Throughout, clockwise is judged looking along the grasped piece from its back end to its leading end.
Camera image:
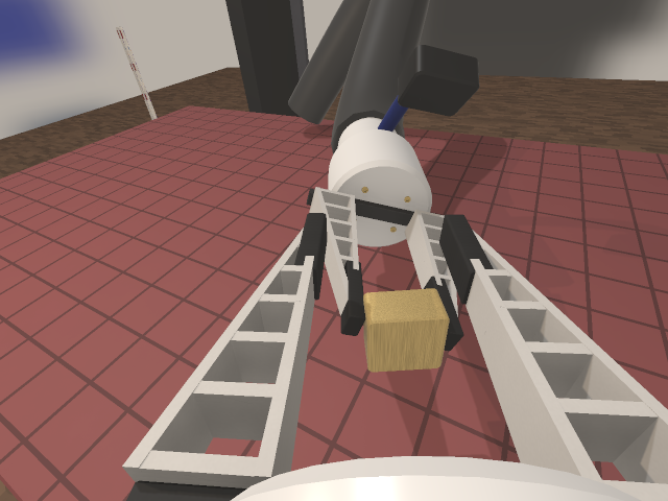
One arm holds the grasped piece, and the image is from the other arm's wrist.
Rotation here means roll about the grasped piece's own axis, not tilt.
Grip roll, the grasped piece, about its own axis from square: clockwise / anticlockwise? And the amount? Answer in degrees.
18 deg clockwise
